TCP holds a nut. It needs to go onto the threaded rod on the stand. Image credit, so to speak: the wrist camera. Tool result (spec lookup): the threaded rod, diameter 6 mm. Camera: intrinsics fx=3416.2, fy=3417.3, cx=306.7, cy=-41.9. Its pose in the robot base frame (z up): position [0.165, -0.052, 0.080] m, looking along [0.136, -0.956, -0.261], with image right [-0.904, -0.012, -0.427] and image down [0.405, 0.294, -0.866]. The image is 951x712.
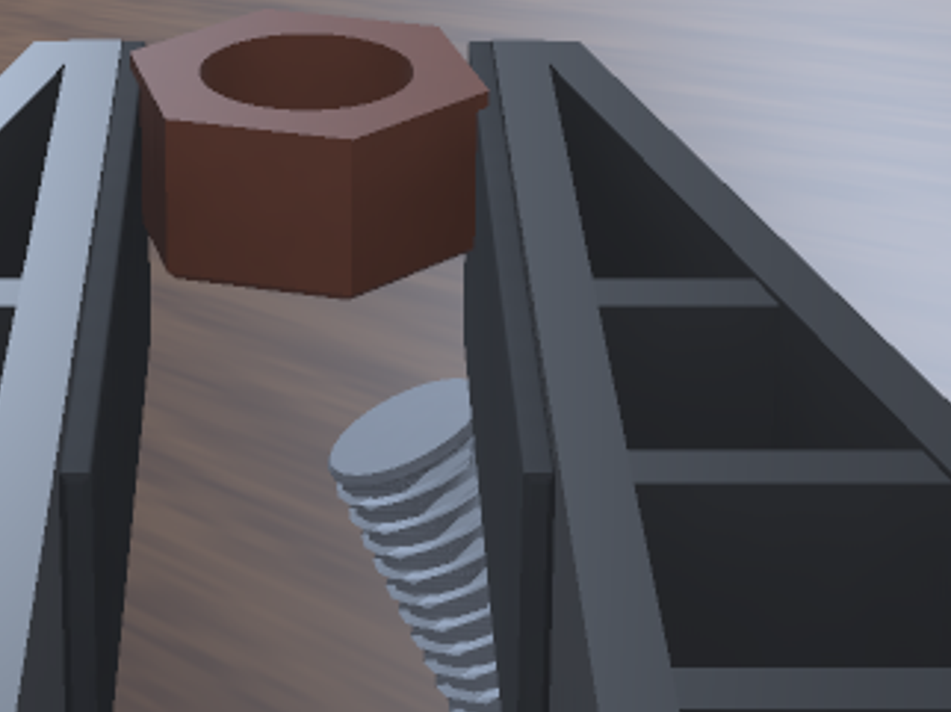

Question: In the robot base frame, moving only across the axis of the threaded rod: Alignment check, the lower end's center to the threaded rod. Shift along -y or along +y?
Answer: -y
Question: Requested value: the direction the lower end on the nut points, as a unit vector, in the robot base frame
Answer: [0.43, -0.03, -0.90]
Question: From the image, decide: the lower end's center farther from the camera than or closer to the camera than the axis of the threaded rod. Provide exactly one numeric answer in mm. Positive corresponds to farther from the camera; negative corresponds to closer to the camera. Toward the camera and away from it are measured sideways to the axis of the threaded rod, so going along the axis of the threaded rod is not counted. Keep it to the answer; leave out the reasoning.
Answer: -5.5
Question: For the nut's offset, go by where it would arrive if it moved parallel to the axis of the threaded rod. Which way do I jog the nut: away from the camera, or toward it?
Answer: away
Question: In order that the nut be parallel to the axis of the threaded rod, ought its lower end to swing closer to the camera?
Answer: yes
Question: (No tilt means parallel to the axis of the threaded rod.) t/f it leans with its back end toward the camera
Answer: true
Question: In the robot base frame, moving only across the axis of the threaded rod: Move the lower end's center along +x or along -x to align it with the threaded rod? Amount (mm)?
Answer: 1.0 mm +x
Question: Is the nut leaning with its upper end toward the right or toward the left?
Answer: Its upper end is leaning toward the right.
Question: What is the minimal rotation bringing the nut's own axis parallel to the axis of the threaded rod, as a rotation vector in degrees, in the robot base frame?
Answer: [2, 25, 0]
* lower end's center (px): [306, 229]
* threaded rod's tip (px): [406, 426]
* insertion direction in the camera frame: [0.43, 0.87, 0.26]
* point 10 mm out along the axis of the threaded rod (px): [273, 163]
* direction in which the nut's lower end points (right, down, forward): [0.00, 0.95, 0.33]
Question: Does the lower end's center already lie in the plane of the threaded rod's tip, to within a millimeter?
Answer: no
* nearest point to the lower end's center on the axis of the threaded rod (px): [280, 178]
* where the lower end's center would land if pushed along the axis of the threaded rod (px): [437, 488]
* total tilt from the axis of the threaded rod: 25°
